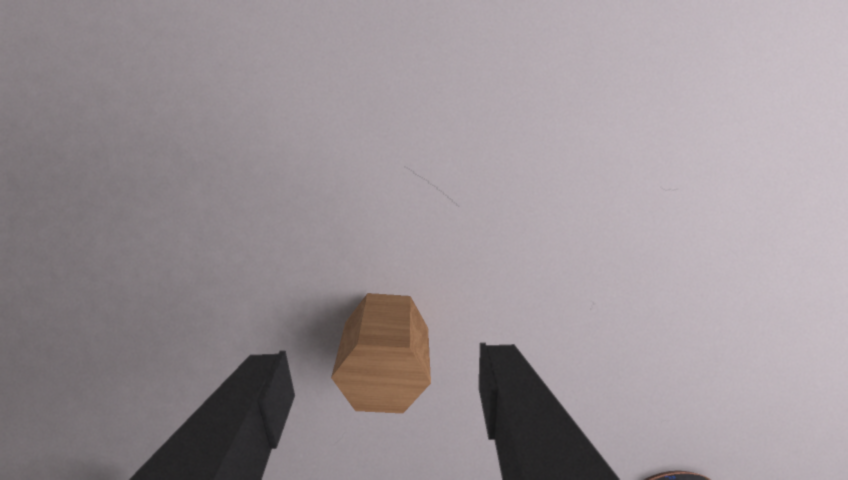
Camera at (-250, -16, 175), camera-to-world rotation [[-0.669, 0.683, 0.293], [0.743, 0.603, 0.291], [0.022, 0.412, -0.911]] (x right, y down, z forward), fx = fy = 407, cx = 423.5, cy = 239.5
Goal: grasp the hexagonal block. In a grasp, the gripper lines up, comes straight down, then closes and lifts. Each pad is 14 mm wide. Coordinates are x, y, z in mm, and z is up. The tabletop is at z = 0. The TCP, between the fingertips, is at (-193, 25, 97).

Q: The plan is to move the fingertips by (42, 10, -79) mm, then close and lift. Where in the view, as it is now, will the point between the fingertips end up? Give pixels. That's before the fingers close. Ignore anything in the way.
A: (354, 313)

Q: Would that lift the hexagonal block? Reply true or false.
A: false
